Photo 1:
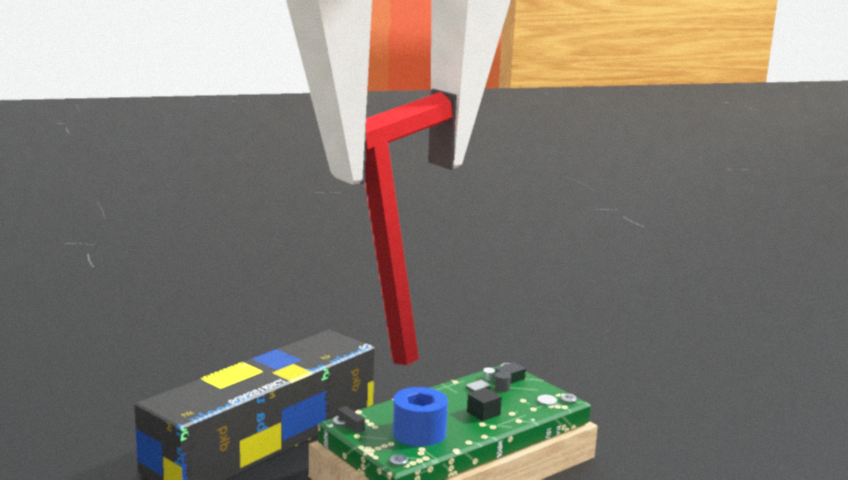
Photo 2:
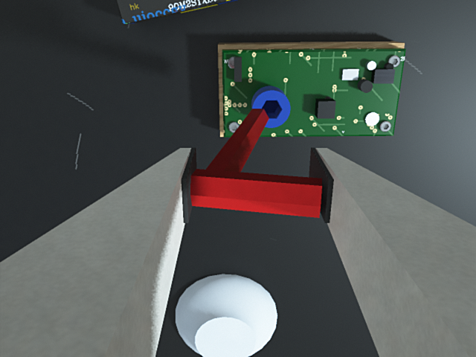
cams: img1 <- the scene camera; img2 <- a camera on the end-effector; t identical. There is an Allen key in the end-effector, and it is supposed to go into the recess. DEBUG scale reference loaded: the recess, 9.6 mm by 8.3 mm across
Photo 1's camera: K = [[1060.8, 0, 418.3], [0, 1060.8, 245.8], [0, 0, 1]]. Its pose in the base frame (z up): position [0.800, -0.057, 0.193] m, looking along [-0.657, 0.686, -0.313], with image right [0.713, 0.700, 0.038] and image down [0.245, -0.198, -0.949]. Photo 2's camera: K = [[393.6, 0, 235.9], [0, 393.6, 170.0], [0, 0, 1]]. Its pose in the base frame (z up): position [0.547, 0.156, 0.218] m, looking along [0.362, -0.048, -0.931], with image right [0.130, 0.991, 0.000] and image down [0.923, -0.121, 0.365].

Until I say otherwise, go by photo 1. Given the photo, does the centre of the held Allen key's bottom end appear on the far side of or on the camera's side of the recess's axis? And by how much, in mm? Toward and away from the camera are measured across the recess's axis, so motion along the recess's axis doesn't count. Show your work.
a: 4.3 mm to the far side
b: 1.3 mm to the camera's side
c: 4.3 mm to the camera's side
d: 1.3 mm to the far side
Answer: Photo 1: tip at [405, 359], recess at [420, 399]
Photo 2: tip at [258, 117], recess at [271, 109]
Let g be the gap along the axis, d the offset away from photo 1's camera, and s the offset to the right in photo 1
s ≈ -5.3 mm
In photo 1 it looks 12.2 mm out along the axis: 0.9 g + 0.44 d = 12.2
In photo 2 it looks -6.3 mm across the axis (right is positive): 0.87 d + 0.49 s = -6.3
Solving: g = 15.6 mm, d = -4.3 mm
So: c

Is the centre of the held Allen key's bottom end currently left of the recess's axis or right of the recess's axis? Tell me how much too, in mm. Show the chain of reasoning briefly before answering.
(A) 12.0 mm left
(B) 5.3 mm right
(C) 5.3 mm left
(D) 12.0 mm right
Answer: Tip at [405, 359], recess at [420, 399]
Gap along the axis ≈ 15.8 mm
Pushed straight in, it lands at [403, 404]
Its miss has a component of 16.6 px left
Scale that way ≈ 3.13 px/mm
Offset = 16.6 / 3.13 = 5.3 mm
So: C

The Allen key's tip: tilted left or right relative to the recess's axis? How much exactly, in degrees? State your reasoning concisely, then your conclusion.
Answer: Tip at [405, 359]
50 mm back along its center line: [383, 213]
If it were straight, that would be at [411, 205]
The difference has a component of 26.8 px left
At about 3.39 px/mm, that's 26.8 / 3.39 = 7.9 mm
Its rear end leans asin(7.9 / 50) = 9° that way, so its tip points right
So: right, 9°

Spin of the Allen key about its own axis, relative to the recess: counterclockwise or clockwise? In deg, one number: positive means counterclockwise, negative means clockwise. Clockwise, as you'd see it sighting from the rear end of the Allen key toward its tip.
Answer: 0

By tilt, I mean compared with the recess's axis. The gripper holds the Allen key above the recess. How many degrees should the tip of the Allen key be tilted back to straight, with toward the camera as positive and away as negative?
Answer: +7°

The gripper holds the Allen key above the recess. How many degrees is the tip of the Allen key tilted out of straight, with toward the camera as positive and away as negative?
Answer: -7°
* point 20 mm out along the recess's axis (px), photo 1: [423, 341]
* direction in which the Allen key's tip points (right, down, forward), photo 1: [0.12, 0.90, 0.42]
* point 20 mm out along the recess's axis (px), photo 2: [275, 120]
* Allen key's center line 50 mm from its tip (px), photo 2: [233, 156]
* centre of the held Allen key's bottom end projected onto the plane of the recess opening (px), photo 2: [256, 109]
